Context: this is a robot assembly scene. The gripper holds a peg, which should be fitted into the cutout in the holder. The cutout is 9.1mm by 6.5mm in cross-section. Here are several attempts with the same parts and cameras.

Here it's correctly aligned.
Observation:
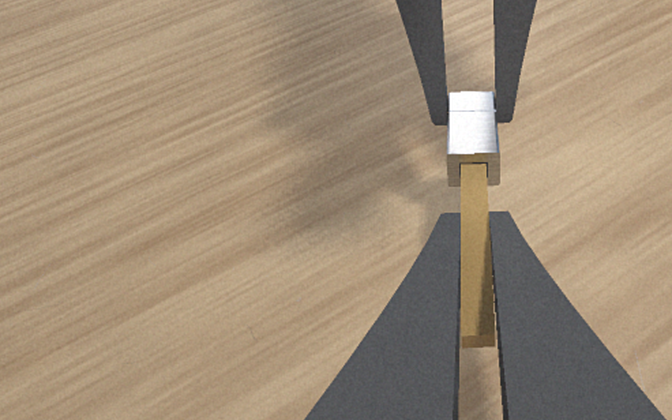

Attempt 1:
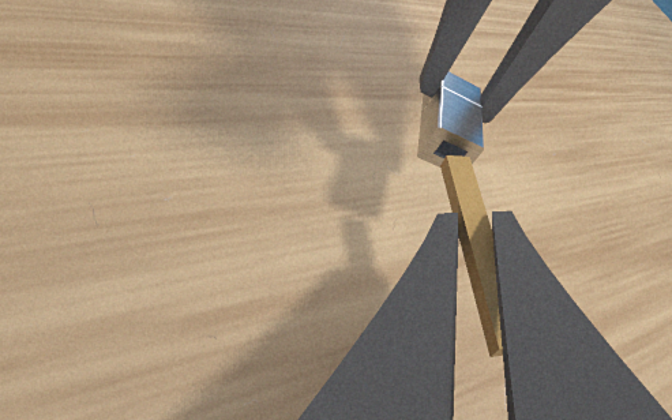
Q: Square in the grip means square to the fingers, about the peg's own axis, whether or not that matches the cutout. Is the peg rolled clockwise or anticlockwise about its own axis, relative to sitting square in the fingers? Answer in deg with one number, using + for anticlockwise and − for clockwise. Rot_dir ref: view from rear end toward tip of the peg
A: -25
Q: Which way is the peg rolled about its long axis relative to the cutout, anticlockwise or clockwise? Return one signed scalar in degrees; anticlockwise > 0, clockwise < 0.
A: 10
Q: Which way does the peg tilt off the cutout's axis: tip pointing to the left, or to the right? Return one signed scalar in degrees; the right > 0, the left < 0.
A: -14

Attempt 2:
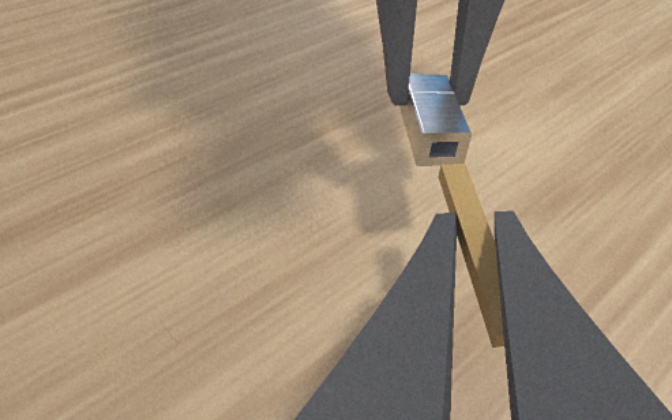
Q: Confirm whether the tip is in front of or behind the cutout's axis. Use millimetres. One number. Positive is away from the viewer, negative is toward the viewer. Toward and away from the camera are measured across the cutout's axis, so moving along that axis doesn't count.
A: 0.4
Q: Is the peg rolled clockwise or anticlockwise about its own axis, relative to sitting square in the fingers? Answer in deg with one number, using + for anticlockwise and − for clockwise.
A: -14
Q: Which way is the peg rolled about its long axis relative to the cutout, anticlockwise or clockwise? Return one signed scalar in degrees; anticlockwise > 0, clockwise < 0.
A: 0
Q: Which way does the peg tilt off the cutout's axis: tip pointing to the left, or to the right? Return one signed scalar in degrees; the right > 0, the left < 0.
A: 0

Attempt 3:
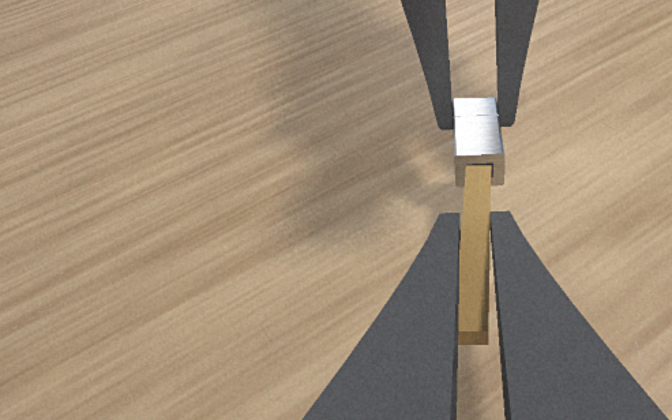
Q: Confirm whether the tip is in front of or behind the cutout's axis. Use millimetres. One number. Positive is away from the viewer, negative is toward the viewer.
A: -5.9
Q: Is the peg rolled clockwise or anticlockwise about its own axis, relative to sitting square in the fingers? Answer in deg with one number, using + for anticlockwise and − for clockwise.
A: 0
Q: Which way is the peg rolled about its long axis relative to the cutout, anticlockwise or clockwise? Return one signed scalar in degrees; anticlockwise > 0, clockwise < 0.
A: 0
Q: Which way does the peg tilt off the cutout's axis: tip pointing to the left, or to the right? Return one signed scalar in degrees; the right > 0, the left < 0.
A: 5

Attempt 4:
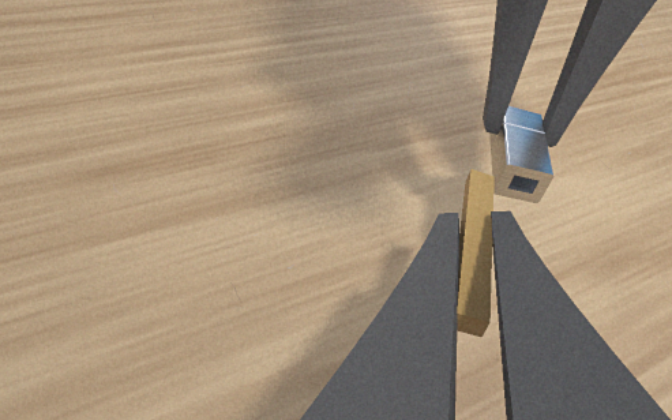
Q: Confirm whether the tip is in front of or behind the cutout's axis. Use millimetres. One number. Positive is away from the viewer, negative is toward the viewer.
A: -7.5
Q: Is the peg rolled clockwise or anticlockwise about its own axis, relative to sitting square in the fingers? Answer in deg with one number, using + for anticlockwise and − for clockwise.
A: -21
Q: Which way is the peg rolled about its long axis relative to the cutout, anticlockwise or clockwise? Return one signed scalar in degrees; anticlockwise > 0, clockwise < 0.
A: -2
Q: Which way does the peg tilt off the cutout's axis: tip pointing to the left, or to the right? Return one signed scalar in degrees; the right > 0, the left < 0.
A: 3

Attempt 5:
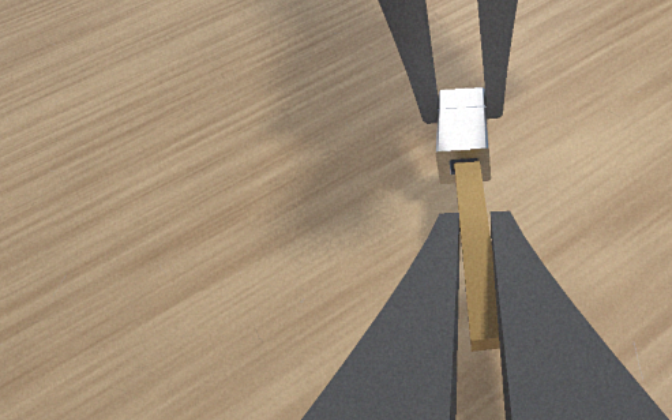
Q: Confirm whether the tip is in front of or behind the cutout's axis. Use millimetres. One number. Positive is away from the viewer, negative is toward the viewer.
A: -0.8
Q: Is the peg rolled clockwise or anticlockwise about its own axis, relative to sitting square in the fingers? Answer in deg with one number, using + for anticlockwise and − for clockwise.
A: 0
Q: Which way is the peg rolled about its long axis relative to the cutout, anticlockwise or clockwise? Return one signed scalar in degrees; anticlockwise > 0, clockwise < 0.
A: -3
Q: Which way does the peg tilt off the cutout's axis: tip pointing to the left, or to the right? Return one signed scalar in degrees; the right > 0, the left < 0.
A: -4

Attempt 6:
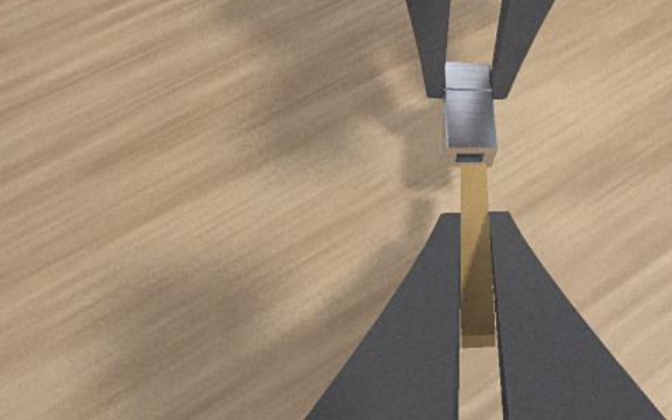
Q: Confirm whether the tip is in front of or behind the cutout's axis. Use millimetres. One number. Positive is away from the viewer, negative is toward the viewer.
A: -4.8
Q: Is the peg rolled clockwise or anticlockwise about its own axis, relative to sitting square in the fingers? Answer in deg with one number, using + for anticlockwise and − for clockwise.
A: 0
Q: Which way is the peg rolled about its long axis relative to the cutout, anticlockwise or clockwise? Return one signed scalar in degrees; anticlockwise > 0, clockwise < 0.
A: 8
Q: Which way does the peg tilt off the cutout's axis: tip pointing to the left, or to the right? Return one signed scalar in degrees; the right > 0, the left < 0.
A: 1

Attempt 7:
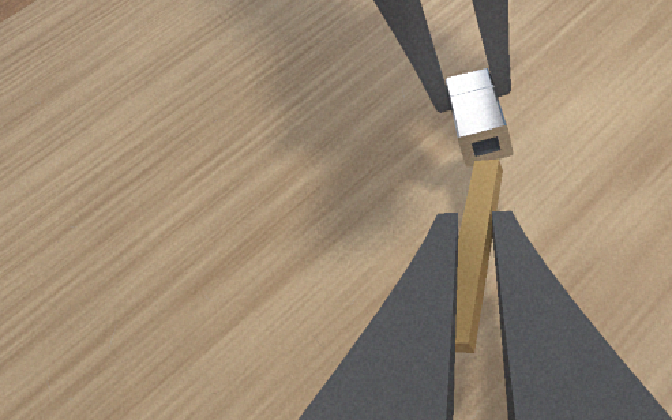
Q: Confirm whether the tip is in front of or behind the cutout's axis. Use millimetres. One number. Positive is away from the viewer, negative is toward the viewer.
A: -2.2
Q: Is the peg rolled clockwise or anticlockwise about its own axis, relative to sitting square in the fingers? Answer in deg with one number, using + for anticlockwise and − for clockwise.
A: 15
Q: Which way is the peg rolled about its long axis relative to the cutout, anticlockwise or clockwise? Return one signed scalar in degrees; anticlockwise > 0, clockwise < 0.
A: 4
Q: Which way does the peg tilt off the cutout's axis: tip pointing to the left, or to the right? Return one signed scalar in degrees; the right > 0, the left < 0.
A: 18
